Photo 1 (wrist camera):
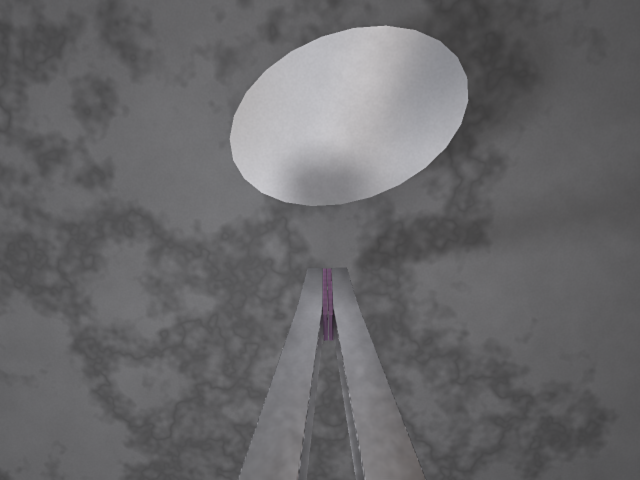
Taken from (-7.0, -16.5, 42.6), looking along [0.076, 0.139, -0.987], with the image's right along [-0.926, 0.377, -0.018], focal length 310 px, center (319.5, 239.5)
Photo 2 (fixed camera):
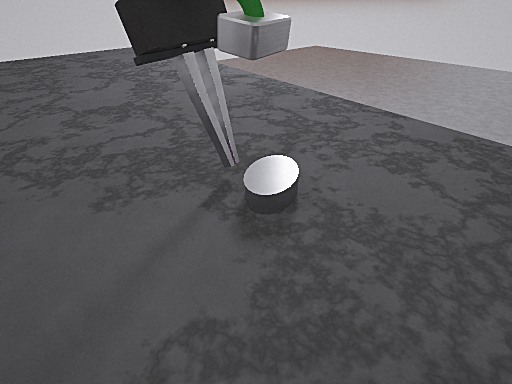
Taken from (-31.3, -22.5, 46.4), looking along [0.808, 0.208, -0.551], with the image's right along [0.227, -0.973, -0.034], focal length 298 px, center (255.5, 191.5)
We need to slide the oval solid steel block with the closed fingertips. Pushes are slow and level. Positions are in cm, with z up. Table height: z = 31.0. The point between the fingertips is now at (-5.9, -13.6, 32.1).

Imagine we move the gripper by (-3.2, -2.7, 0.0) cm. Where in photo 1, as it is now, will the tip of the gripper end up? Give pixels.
(386, 171)

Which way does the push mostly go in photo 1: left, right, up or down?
up

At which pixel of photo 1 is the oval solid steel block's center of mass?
(345, 126)

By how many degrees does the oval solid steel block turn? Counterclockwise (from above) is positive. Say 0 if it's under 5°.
16
